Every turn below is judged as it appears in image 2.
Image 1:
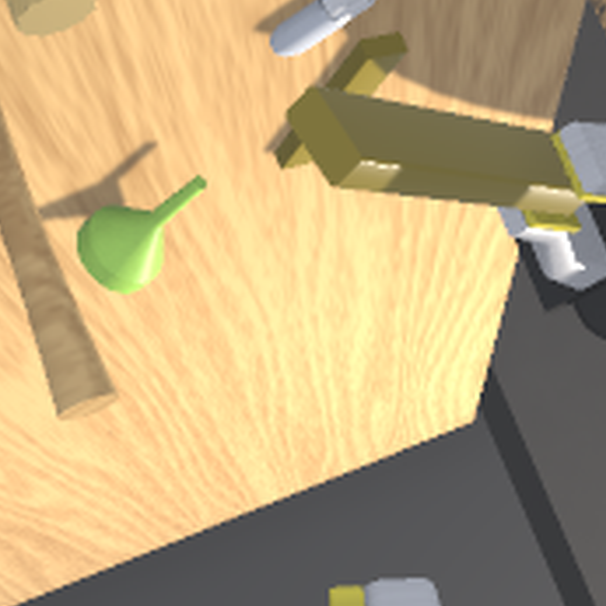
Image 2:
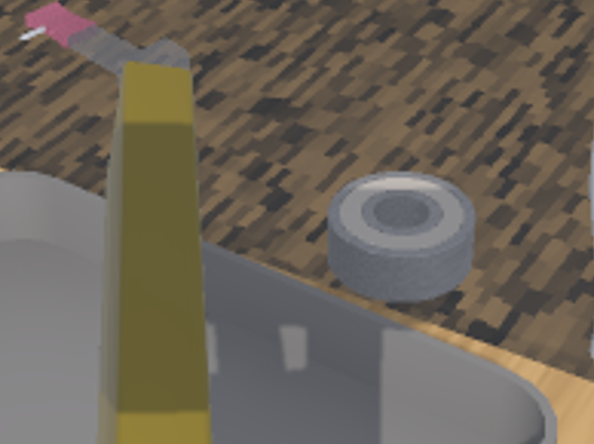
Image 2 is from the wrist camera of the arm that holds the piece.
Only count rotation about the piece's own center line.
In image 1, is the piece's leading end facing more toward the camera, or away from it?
Toward
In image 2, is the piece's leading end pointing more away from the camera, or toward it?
Away
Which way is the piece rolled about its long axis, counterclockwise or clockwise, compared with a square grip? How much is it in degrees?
12° clockwise
